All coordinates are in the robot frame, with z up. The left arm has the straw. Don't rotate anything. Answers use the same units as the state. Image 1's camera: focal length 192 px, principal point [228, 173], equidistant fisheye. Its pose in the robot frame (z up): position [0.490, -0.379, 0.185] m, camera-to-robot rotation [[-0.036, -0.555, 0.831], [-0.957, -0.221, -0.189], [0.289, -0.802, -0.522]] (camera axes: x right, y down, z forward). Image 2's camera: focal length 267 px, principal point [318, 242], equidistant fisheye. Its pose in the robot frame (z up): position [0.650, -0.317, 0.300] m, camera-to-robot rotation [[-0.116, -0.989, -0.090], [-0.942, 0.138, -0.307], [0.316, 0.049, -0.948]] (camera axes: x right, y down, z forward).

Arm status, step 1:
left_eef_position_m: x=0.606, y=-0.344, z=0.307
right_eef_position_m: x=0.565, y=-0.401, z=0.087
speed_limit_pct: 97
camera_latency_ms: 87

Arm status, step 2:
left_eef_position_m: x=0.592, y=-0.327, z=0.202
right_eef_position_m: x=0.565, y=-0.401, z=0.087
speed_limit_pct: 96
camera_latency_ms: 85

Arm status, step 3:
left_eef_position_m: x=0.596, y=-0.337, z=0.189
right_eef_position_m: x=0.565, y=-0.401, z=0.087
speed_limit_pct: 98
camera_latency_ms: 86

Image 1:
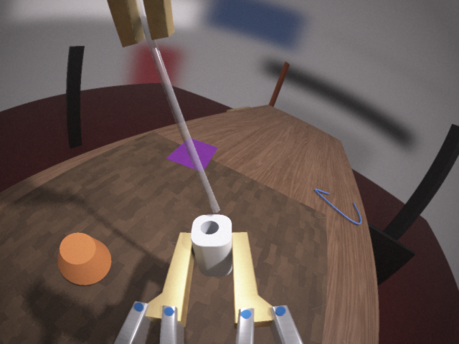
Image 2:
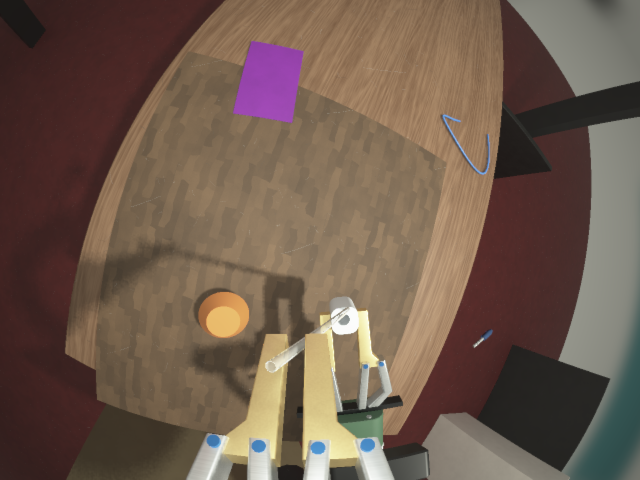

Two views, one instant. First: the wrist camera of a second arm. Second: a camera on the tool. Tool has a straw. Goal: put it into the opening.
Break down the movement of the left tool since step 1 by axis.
x=-0.010, y=0.007, z=-0.118

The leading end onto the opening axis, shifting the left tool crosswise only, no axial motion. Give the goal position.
x=0.586, y=-0.333, z=0.188
